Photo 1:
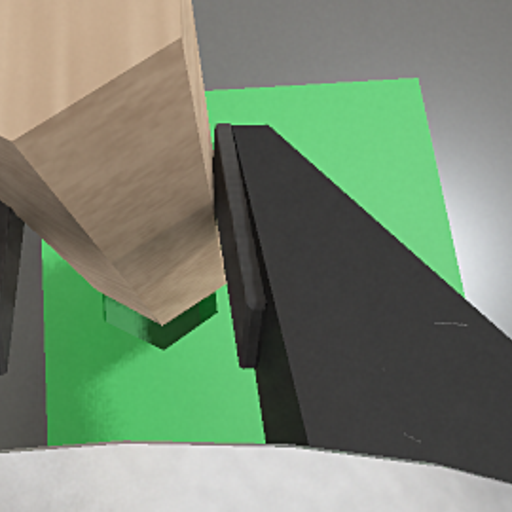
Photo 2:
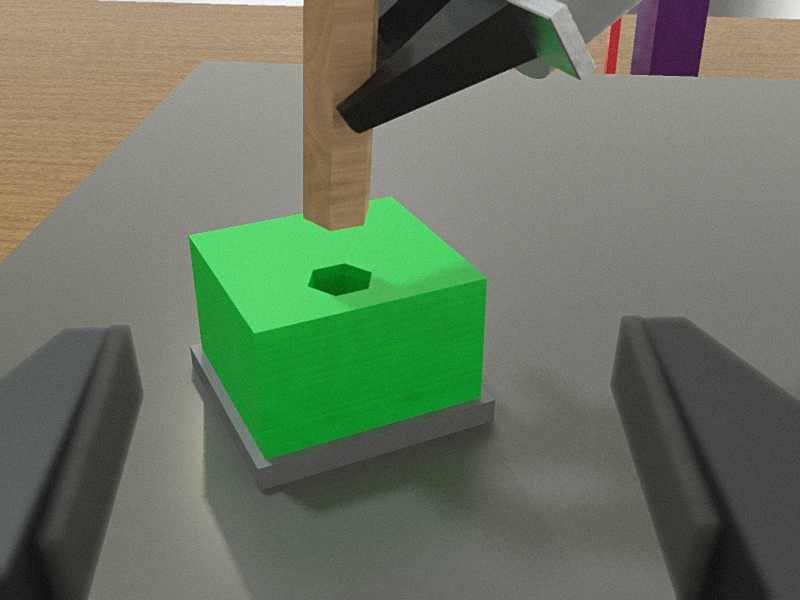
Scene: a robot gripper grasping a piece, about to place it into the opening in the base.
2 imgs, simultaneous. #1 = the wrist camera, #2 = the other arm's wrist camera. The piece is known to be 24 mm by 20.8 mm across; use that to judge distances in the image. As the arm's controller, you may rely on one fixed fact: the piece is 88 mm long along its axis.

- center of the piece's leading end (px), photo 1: (159, 249)
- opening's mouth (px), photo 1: (158, 283)
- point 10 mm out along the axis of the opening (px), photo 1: (160, 273)
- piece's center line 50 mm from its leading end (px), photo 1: (110, 152)
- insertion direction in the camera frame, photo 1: [-0.02, 0.37, 0.93]
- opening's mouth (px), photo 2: (340, 279)
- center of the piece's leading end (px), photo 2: (336, 212)
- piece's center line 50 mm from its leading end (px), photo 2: (339, 76)
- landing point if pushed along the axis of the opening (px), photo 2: (338, 280)
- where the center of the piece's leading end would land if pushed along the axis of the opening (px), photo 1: (154, 279)
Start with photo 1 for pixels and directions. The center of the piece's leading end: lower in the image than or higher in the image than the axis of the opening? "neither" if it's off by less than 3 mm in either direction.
neither
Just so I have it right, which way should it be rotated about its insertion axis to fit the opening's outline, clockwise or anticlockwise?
Anticlockwise
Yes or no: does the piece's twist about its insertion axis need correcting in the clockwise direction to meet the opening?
No
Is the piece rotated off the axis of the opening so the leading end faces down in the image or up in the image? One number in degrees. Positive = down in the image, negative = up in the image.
-0.4
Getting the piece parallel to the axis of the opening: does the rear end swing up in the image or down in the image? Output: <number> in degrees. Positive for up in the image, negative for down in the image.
0.4
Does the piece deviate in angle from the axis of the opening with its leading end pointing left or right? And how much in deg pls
right, 8.2°
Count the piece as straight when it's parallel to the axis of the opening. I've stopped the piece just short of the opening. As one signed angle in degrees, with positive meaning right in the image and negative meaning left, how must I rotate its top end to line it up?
8.2°
